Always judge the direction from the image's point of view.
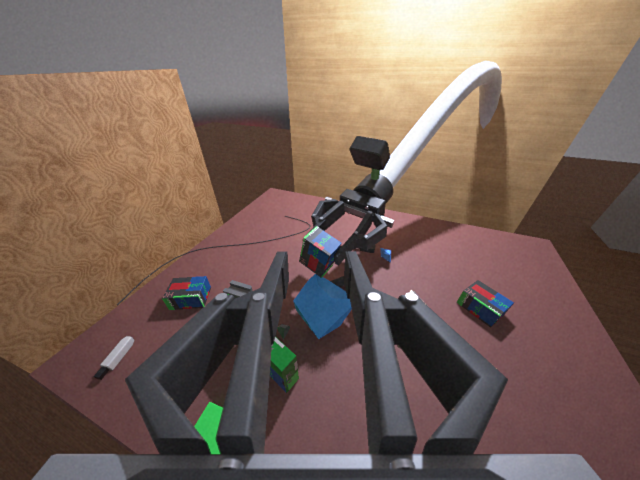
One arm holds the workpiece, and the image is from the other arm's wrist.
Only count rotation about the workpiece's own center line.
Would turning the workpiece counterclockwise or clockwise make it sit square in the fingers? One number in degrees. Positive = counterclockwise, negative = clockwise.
+15
